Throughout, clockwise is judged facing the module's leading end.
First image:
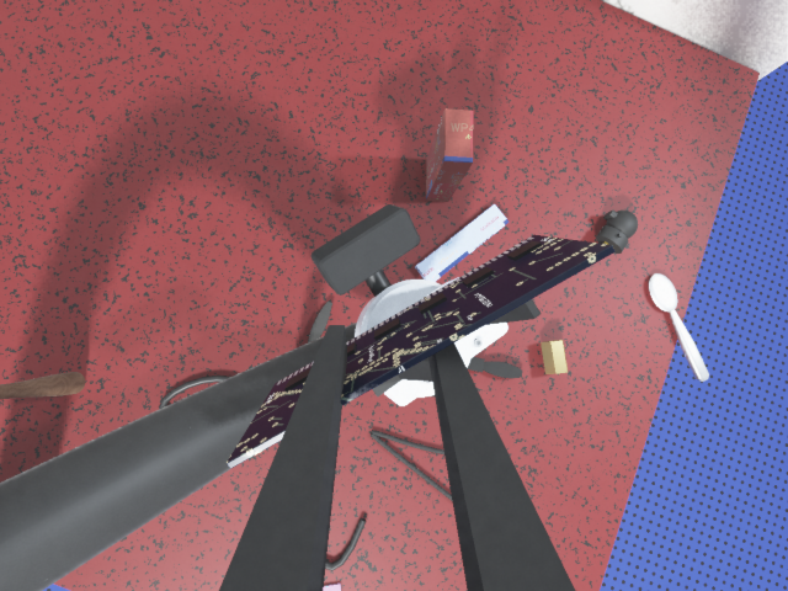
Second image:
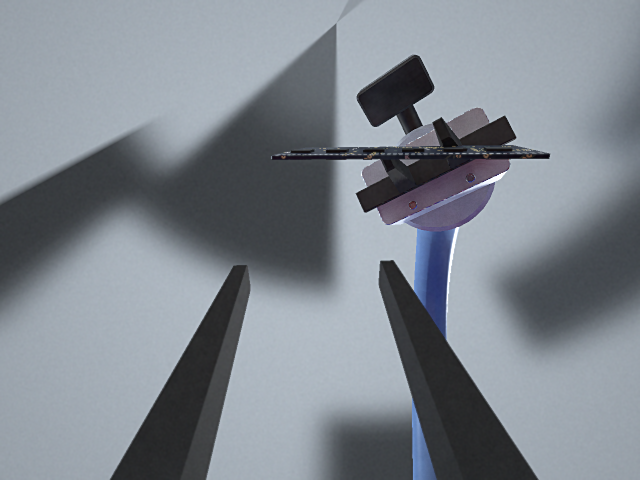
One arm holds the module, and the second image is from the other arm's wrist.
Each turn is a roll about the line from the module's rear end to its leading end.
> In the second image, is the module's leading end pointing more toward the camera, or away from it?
toward
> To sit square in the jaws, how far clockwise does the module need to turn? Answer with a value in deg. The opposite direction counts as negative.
-29
